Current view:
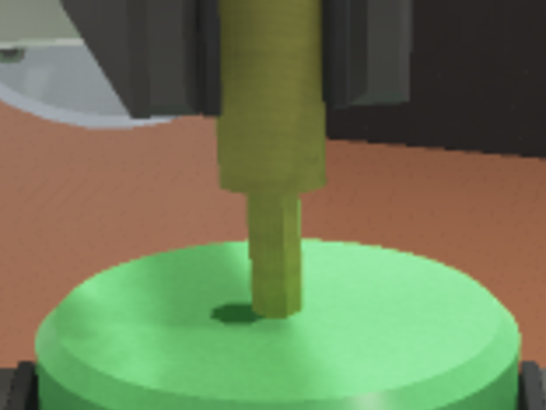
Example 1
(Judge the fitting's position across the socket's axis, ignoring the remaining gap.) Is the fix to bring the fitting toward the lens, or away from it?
Away from the lens, 3.4 mm.
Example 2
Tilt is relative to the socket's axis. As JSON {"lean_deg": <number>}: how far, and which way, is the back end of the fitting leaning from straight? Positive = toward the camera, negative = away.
{"lean_deg": 5.8}
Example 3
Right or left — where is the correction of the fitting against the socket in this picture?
Left
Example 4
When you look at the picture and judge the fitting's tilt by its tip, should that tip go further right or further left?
The tip should go further left.
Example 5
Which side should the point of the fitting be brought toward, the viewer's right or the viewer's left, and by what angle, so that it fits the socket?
The viewer's left, 1.7°
